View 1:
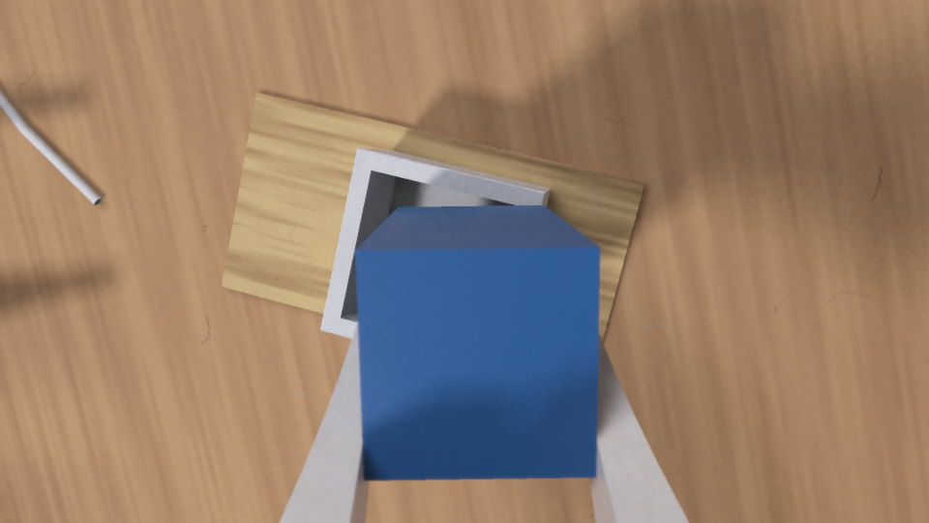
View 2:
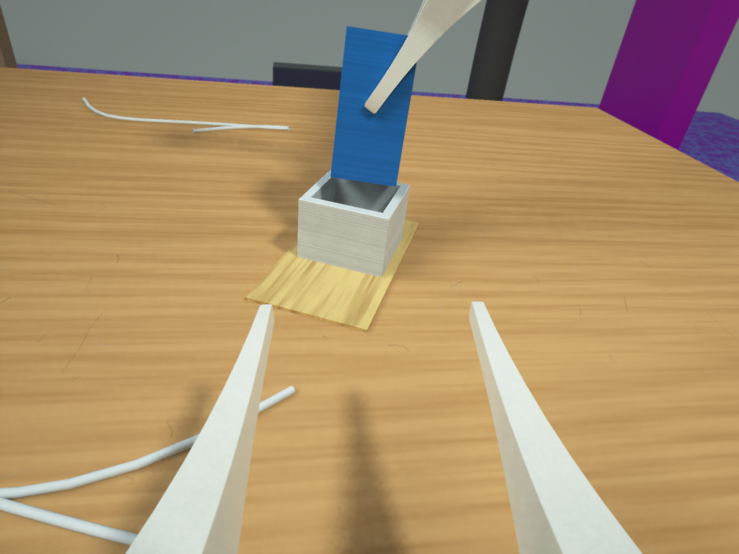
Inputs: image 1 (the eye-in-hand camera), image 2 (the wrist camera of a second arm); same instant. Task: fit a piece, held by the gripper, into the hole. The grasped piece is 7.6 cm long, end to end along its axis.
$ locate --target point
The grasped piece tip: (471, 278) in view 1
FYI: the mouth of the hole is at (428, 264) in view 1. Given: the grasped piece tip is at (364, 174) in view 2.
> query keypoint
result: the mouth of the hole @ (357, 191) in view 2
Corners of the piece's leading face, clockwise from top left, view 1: (397, 207), (544, 205), (543, 346), (401, 348)
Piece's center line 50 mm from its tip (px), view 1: (475, 326)
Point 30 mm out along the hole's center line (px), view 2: (362, 140)
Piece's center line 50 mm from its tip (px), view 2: (376, 85)
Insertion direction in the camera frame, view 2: [-0.09, 0.83, 0.55]
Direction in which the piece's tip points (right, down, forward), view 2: [-0.14, 0.90, 0.42]
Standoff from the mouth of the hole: 5.6 mm
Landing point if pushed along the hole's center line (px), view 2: (363, 183)
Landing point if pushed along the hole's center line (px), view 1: (474, 274)
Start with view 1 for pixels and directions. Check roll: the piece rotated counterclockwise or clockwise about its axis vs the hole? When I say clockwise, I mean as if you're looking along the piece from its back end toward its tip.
Counterclockwise
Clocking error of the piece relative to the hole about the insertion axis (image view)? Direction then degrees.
CCW 14 deg
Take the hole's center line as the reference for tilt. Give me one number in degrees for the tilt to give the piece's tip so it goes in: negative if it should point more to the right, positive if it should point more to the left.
-9°
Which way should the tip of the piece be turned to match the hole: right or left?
Right
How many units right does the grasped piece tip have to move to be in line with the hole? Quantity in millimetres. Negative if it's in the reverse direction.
-12.5
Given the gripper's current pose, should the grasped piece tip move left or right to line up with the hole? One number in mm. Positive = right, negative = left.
-12.5
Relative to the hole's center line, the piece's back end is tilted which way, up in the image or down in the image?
Down
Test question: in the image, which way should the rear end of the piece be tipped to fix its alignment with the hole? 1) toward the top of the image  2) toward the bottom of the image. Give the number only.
1
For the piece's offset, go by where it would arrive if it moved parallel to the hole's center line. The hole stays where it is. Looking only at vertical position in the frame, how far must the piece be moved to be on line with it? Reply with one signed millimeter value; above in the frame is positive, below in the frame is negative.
+2.6 mm
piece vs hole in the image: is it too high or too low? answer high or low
low
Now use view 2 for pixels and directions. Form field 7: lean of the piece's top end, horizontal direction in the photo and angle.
Right, 2°
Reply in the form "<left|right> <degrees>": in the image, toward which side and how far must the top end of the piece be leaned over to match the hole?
left 2
